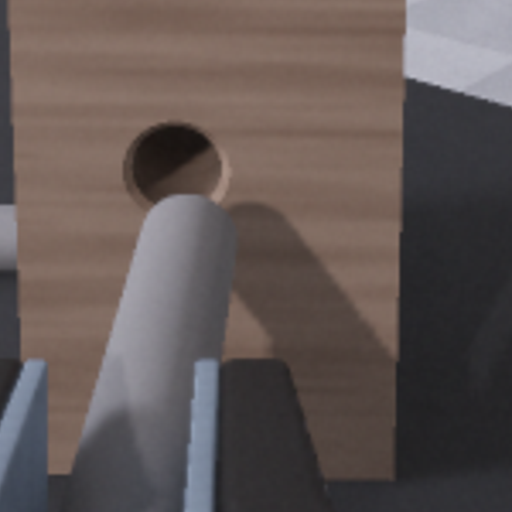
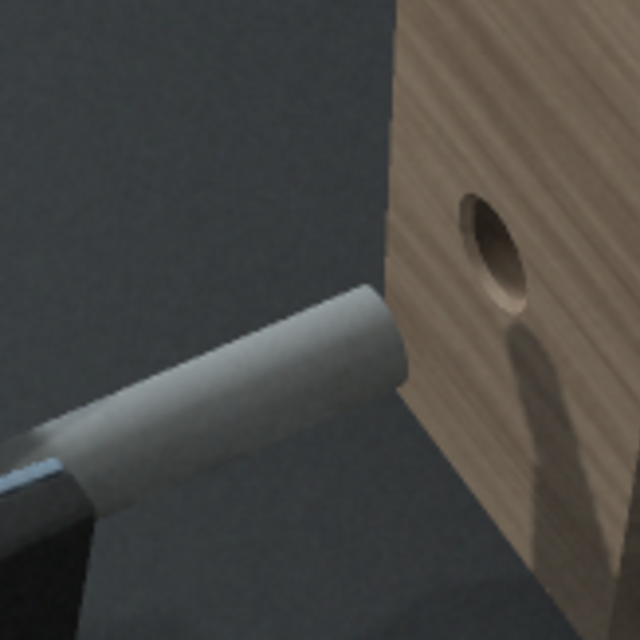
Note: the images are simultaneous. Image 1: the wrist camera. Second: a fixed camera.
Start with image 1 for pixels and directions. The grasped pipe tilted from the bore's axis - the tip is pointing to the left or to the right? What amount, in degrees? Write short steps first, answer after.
Tip at (189, 239)
30 mm back along its center line: (153, 406)
If it were straight, that would be at (168, 406)
The difference has a component of 14.3 px to the left
At about 11.23 px/mm, that's 14.3 / 11.23 = 1.3 mm
Its tail end leans asin(1.3 / 30) = 2° that way, so its tip points to the right
So: 2° right
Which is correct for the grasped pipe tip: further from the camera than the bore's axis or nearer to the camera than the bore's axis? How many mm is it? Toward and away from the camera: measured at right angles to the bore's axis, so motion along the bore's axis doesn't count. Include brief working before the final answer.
Image 1: tip at (189, 239), bore at (176, 171)
Image 2: tip at (382, 335), bore at (492, 253)
Let g be the gap along the axis, d the offset away from image 1's camera, and s the offset to the right in image 1
s ≈ 2.7 mm
In image 1 it looks 7.0 mm out along the axis: 0.44 g + 0.9 d - 0.02 s = 7.0
In image 2 it looks 13.7 mm out along the axis: 0.93 g + 0.34 d - 0.16 s = 13.7
Solving: g = 15.0 mm, d = 0.5 mm
So: 0.5 mm further
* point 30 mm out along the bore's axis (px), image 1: (154, 304)
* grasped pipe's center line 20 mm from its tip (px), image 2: (212, 410)
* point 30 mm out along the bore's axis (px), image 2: (246, 372)
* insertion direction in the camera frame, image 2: [0.86, -0.46, 0.24]
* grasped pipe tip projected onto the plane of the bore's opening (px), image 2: (505, 276)
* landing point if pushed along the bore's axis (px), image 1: (197, 178)
